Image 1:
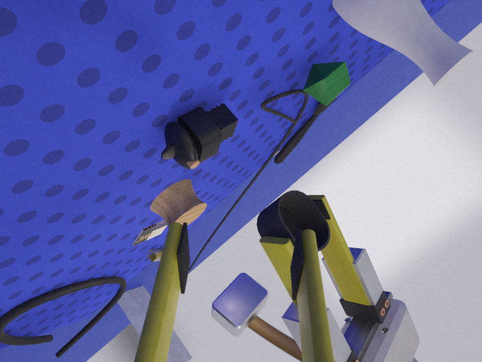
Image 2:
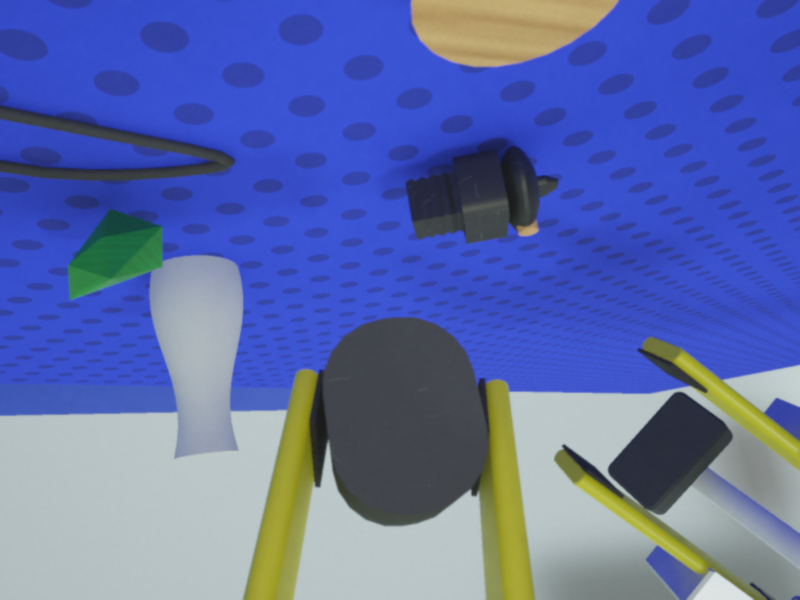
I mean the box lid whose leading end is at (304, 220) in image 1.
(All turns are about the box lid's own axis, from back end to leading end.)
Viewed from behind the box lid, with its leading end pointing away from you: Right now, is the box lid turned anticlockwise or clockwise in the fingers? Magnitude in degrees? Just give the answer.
anticlockwise, 13°
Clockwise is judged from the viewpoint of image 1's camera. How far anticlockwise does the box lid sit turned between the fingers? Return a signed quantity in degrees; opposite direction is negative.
-13
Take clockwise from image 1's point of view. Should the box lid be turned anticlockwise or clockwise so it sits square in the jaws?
anticlockwise
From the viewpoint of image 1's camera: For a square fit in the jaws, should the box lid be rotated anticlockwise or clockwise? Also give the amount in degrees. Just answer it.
anticlockwise, 13°
